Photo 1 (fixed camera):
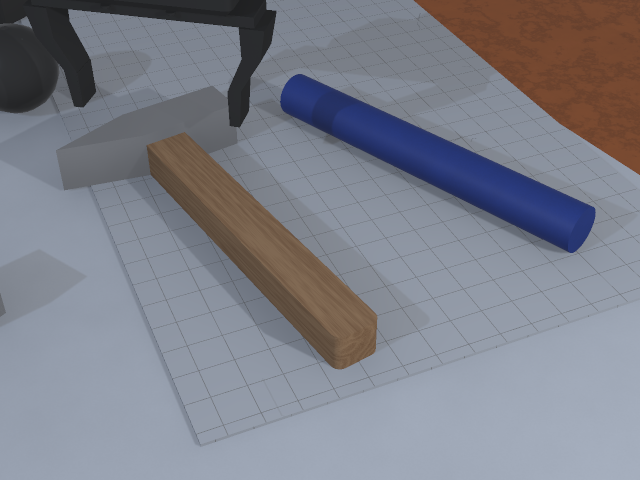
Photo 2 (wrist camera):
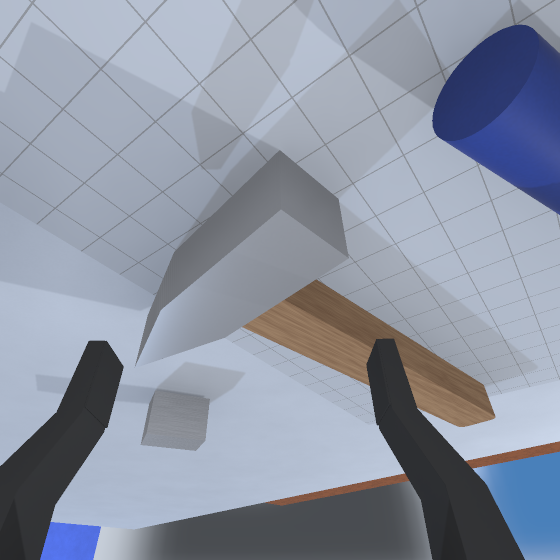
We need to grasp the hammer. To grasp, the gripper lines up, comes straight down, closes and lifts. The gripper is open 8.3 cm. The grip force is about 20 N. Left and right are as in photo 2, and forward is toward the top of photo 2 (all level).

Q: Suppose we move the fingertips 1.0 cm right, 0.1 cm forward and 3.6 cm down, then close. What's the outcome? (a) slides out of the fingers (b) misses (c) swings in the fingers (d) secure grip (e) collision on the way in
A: e
